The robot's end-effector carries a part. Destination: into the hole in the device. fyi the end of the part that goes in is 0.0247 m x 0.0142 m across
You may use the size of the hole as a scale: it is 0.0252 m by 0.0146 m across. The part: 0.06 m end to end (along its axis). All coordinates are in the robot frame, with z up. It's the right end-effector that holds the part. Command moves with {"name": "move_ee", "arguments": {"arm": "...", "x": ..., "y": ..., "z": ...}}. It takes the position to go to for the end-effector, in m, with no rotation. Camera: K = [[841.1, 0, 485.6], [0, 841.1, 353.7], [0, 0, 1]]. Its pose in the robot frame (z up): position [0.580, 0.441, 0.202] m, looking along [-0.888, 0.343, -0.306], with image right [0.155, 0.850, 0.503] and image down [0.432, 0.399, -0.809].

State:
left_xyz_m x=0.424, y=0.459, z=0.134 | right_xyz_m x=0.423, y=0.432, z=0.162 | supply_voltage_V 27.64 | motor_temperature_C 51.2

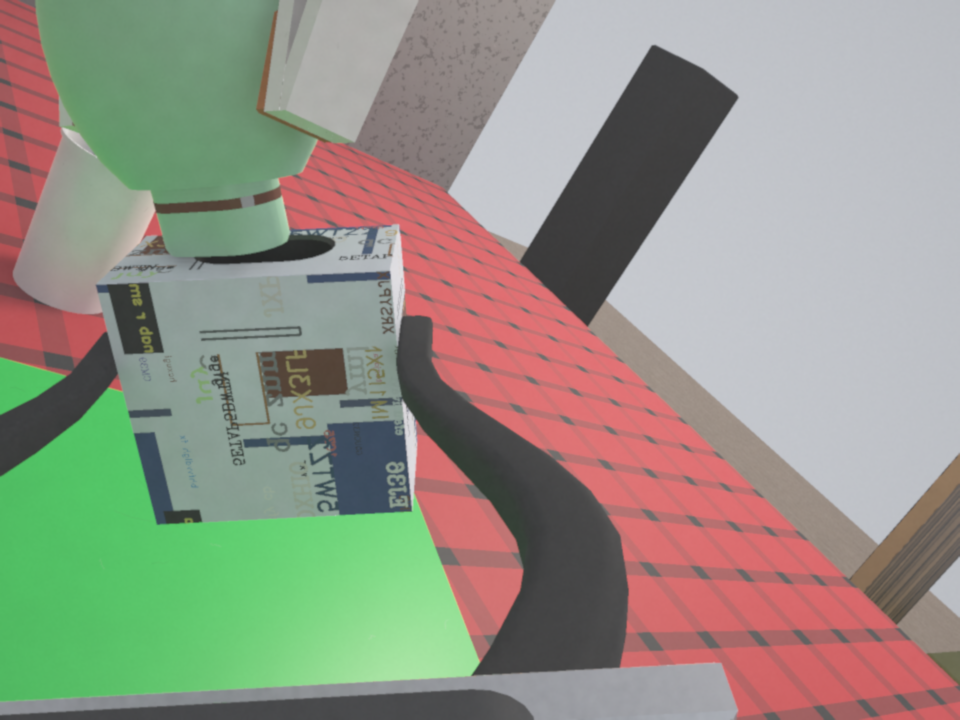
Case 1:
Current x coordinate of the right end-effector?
0.423 m
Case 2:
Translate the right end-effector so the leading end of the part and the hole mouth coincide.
{"name": "move_ee", "arguments": {"arm": "right", "x": 0.422, "y": 0.438, "z": 0.164}}
